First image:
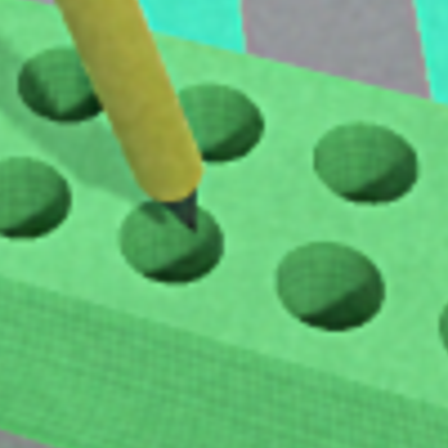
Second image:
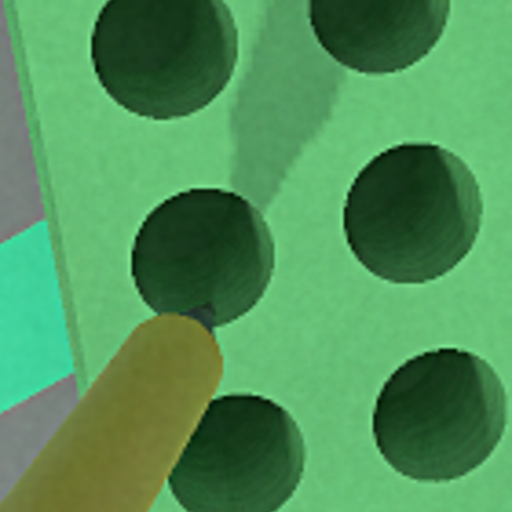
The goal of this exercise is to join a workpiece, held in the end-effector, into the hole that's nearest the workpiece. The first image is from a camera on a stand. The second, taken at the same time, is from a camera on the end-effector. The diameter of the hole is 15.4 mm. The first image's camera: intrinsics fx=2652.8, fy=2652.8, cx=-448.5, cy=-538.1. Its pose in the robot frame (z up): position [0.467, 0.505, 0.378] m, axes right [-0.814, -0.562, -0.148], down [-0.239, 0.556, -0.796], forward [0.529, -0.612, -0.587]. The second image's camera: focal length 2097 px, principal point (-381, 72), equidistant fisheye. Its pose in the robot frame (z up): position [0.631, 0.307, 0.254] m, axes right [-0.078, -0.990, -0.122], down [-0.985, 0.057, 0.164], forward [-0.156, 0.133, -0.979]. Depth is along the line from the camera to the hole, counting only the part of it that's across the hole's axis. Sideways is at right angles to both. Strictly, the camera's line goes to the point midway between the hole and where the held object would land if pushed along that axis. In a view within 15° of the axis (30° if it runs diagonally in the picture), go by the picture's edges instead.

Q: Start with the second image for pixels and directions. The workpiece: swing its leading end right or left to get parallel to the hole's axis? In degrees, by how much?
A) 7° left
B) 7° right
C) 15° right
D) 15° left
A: D
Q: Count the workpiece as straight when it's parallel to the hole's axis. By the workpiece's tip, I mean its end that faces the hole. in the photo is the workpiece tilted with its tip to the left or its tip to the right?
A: right
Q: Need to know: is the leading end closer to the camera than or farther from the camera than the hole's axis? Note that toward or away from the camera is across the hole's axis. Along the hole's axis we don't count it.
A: farther
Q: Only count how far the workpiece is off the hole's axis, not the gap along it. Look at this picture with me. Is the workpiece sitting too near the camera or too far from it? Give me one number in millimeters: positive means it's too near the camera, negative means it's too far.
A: -3.2 mm
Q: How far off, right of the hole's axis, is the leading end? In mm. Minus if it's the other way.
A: -2.0
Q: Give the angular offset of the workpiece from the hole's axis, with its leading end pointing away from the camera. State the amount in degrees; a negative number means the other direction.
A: 10
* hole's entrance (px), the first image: (171, 240)
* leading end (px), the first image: (193, 228)
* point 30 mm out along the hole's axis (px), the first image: (168, 108)
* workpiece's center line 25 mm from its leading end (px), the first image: (164, 159)
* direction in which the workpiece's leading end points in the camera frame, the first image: [0.34, 0.60, 0.73]
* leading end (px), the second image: (208, 307)
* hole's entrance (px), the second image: (203, 259)
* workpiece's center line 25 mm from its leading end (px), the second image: (165, 373)
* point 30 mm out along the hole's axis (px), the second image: (251, 341)
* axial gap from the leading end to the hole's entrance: 5.5 mm
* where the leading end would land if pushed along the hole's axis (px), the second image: (200, 293)
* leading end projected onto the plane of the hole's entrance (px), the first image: (193, 252)
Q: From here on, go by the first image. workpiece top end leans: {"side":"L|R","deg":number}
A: {"side":"L","deg":9}
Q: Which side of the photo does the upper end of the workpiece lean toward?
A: The left.
